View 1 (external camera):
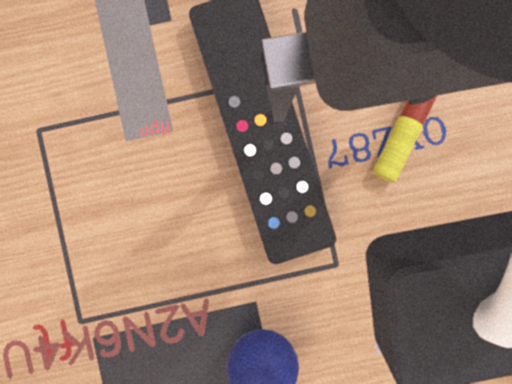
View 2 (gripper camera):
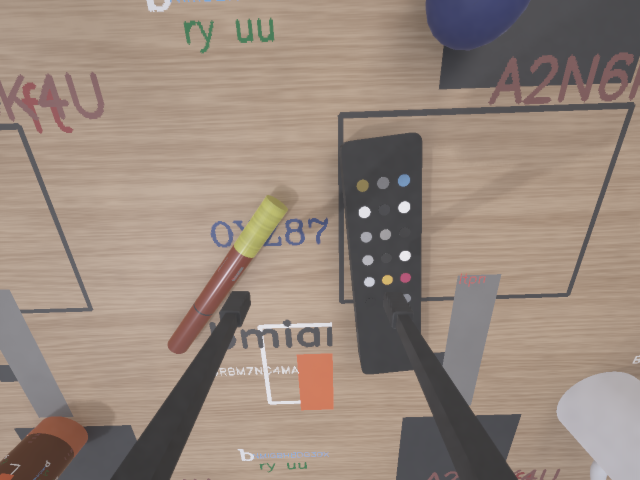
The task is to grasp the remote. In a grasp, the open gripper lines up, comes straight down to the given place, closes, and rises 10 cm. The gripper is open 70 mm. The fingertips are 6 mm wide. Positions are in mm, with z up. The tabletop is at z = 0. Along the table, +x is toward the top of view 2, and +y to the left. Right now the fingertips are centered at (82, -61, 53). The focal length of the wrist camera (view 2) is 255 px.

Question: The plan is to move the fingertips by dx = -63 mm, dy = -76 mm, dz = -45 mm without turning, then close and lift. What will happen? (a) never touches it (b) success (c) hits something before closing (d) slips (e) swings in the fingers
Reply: c

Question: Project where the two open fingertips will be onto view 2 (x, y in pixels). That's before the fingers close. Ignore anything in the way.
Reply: (370, 335) and (460, 336)
